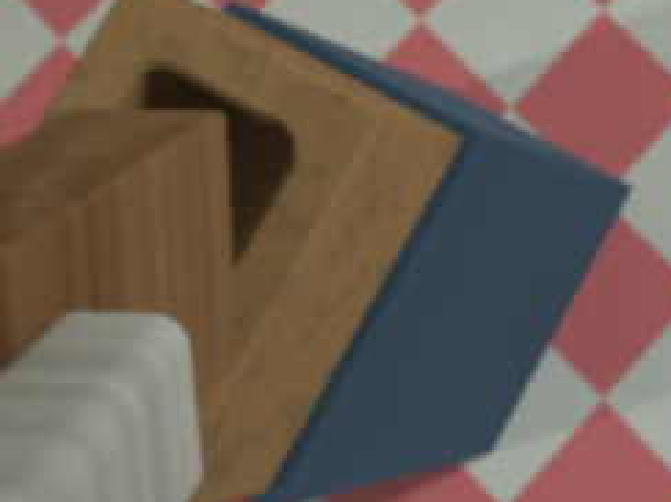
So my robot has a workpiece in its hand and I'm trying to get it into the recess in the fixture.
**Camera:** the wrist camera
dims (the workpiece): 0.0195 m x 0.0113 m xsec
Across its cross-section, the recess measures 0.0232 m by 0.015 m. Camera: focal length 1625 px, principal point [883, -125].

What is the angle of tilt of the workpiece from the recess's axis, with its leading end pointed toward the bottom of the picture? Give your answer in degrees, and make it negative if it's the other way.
-23
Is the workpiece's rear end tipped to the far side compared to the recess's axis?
no
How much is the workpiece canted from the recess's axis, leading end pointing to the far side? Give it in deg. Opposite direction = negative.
4
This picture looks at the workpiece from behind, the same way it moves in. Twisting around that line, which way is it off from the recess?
Counterclockwise.
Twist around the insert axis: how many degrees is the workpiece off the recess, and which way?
25°, counterclockwise
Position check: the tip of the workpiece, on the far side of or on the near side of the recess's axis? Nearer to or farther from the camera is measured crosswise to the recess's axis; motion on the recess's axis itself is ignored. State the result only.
near side
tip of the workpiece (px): [156, 239]
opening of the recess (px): [140, 234]
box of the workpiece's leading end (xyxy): [72, 107, 239, 369]
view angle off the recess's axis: 28°
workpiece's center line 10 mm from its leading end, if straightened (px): [81, 232]
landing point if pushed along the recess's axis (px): [202, 243]
